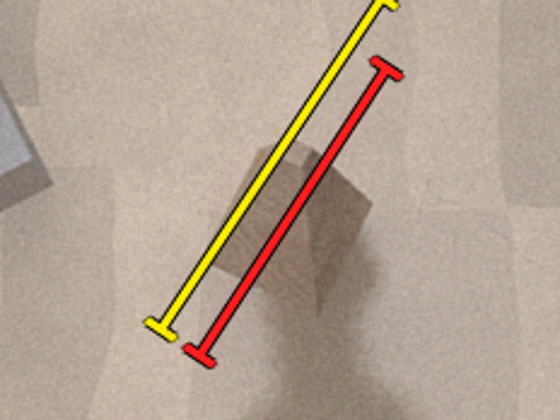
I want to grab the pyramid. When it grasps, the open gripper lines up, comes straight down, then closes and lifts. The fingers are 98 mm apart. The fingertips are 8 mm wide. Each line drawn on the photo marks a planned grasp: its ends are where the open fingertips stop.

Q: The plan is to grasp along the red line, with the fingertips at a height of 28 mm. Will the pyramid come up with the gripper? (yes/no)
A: yes
